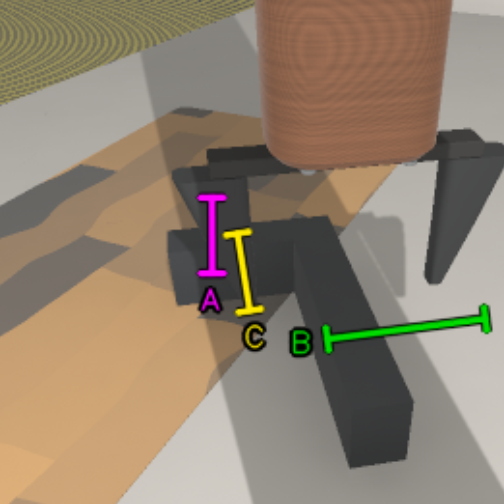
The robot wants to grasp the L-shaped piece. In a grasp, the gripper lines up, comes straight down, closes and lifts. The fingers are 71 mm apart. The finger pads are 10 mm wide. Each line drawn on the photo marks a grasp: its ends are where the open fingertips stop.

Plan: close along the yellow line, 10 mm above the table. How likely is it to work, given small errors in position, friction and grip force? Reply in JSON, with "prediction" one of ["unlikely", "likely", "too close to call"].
{"prediction": "likely"}
